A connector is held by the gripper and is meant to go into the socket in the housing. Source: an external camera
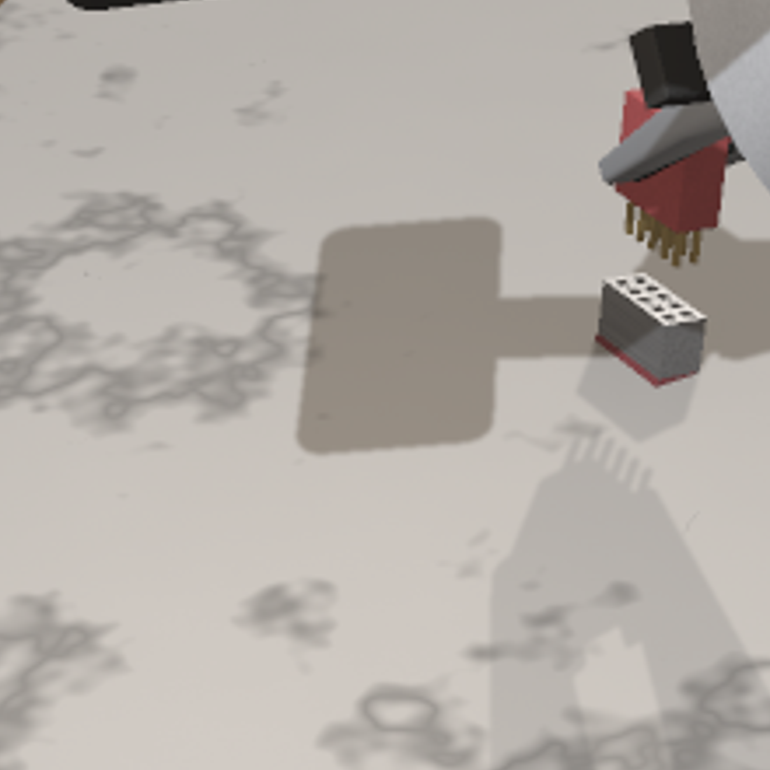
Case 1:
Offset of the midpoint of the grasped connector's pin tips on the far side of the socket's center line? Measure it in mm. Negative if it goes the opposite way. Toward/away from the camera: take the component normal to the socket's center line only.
0.0
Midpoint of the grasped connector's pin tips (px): (660, 247)
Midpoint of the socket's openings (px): (654, 298)
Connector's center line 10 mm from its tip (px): (667, 191)
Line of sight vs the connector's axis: 67°
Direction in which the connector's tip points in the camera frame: [-0.11, 0.93, 0.35]
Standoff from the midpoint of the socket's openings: 9.0 mm
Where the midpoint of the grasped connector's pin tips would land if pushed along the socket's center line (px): (654, 298)
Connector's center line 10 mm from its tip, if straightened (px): (667, 191)
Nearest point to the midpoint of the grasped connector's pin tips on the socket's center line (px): (660, 247)
